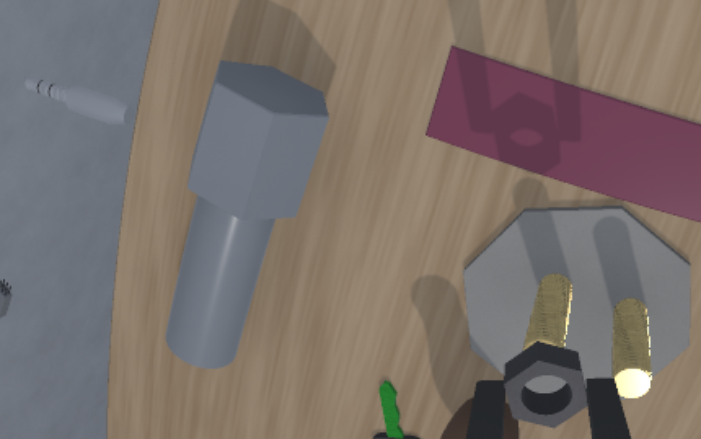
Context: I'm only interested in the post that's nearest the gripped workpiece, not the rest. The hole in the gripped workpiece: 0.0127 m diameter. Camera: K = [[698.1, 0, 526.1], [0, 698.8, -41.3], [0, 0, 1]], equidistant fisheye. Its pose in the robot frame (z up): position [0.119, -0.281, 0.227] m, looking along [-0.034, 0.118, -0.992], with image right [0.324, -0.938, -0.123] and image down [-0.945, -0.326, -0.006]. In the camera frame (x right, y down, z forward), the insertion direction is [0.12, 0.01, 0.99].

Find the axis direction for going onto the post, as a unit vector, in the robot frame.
[0.00, 0.00, -1.00]
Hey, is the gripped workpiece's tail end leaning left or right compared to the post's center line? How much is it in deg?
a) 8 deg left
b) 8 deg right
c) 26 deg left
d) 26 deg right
b
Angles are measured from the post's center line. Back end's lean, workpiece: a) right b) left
a
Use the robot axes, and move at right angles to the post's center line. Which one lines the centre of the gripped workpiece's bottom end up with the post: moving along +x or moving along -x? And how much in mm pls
-x, 5.6 mm
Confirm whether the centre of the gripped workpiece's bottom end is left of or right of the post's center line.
Right
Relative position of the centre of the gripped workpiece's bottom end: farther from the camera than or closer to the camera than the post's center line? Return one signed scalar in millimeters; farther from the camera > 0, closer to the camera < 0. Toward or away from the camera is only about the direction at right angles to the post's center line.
-5.4
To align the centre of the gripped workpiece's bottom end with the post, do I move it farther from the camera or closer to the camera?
Farther
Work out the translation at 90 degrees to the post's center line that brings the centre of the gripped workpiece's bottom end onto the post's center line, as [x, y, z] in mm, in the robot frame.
[-5.6, 0.8, 0.0]
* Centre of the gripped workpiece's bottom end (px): (545, 374)
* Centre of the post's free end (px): (542, 355)
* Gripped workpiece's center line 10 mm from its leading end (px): (546, 395)
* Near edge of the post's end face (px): (545, 339)
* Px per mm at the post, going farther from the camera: 2.8
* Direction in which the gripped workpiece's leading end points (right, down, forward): [-0.01, 0.02, 1.00]
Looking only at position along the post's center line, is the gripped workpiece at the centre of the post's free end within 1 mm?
No
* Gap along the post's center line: 17.6 mm
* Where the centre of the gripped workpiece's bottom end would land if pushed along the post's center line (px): (551, 341)
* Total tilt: 8 deg
